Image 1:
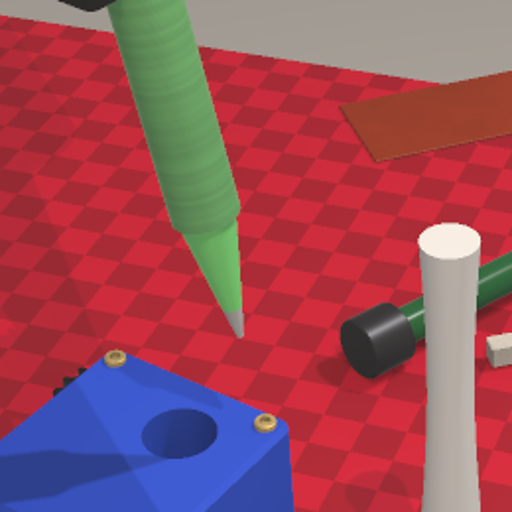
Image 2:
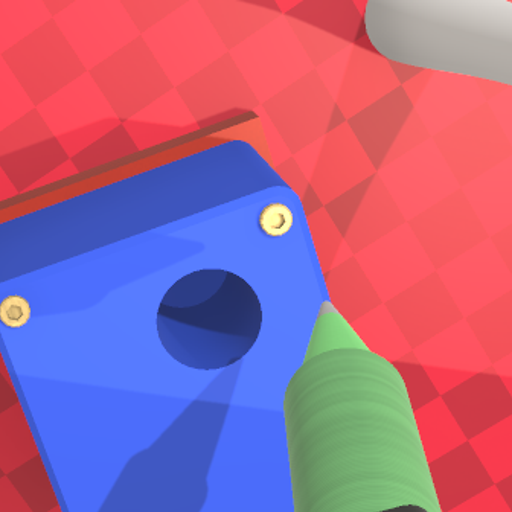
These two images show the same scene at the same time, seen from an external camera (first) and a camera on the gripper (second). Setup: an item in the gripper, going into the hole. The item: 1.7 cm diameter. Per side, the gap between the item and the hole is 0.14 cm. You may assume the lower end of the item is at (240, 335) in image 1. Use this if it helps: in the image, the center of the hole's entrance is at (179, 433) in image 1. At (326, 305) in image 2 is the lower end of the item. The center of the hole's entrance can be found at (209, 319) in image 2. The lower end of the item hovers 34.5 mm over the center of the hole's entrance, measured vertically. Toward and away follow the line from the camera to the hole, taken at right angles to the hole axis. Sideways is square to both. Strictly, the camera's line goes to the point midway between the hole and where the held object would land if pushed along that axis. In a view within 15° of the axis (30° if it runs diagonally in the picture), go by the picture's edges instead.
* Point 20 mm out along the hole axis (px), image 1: (172, 373)
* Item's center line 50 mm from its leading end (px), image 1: (191, 165)
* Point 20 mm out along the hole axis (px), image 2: (224, 352)
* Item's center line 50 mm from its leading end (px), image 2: (353, 449)
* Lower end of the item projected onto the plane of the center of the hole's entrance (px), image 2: (287, 254)
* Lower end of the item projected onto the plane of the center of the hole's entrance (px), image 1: (249, 441)
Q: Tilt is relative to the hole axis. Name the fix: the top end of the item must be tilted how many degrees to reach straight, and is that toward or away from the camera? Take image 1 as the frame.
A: 3 degrees toward the camera
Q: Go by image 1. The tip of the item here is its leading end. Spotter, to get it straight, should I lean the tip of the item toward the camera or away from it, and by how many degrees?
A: Away from the camera, 3°
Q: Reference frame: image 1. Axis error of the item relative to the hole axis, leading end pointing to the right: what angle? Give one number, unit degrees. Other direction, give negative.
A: 9
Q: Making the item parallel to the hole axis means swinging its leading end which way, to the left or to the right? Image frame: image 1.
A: Left
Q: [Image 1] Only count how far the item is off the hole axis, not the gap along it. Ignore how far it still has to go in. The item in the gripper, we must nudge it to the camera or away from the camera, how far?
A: Away from the camera, 6.2 mm.
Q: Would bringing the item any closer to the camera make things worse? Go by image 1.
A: Yes
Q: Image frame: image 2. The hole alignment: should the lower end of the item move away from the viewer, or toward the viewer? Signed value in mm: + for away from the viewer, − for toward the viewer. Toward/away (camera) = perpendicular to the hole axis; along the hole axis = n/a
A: 3.2
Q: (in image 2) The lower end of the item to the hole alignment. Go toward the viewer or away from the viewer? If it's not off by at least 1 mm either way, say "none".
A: Away
